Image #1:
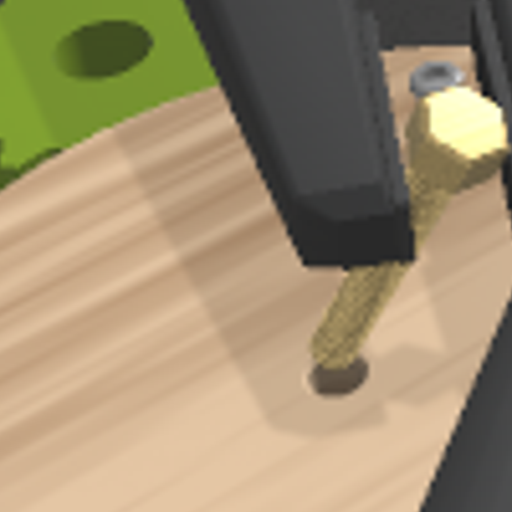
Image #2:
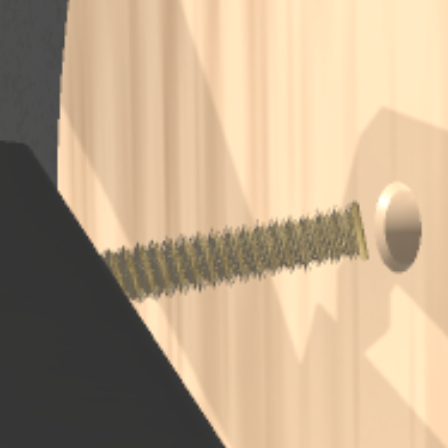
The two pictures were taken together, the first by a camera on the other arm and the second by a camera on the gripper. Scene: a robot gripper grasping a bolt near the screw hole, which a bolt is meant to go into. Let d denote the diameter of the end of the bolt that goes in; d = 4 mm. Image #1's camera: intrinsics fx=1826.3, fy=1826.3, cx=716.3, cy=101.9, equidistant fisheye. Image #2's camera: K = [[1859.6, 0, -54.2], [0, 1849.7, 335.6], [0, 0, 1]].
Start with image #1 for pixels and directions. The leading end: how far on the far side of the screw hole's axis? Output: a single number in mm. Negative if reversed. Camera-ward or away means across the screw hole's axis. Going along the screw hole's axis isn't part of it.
+0.2

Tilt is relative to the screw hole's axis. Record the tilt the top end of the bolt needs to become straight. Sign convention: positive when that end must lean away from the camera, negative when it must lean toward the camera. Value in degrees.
20°

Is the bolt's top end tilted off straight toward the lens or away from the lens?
Toward the lens, 20 degrees.

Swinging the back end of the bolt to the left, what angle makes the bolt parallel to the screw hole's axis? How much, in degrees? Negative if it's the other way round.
+21

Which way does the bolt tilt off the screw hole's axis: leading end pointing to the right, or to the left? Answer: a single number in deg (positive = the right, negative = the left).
-21

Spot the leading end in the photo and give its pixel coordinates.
(331, 350)

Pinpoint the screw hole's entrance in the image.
(335, 373)

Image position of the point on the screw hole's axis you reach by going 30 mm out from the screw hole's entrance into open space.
(285, 78)

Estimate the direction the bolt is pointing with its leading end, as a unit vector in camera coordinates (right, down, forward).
[-0.44, 0.58, 0.68]

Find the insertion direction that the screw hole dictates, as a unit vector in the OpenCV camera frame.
[-0.01, 0.81, 0.59]

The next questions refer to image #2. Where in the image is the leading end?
(363, 230)

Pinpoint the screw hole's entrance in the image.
(397, 227)

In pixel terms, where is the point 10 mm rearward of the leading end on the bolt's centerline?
(204, 260)

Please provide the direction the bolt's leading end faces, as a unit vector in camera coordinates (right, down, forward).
[0.96, -0.18, -0.21]

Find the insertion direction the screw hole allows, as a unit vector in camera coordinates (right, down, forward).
[0.96, -0.05, 0.28]

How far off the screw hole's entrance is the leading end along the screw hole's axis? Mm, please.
2.5 mm

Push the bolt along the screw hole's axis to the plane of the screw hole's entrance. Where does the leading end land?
(398, 229)

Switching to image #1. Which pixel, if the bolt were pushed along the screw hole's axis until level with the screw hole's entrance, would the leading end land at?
(335, 372)

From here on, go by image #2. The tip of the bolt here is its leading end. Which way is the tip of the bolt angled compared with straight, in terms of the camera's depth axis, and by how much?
Toward the camera, 28°
